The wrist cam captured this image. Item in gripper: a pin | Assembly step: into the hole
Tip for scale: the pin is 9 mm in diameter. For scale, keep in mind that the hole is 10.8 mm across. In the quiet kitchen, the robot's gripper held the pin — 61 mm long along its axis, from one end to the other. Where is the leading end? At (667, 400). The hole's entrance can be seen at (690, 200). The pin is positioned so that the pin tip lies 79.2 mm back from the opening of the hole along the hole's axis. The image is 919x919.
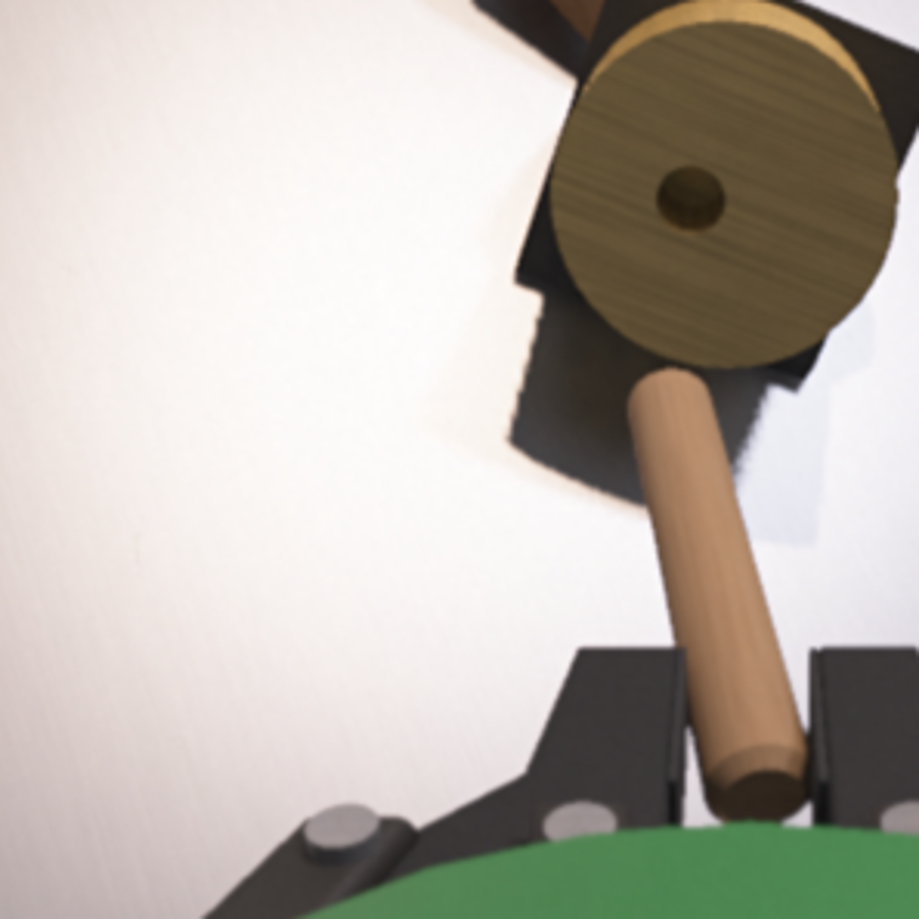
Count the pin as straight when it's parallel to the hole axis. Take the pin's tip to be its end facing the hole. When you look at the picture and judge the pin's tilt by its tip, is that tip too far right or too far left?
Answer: The tip is too far left.
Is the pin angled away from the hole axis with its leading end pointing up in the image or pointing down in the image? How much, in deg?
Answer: 9 degrees up
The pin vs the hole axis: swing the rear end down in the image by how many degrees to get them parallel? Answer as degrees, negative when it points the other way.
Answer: -9
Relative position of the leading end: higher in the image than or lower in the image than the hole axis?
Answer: lower
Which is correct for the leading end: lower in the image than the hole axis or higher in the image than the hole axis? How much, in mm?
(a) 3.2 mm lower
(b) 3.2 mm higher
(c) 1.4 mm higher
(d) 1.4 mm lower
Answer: a
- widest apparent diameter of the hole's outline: 70 px
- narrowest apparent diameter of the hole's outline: 68 px
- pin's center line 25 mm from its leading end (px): (699, 531)
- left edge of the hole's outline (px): (655, 200)
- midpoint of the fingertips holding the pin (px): (747, 697)
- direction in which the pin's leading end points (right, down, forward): [-0.16, -0.56, 0.81]
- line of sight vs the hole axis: 13 degrees
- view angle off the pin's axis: 31 degrees
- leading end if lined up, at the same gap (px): (666, 373)
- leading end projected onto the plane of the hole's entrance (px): (691, 220)
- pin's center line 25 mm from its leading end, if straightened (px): (655, 495)
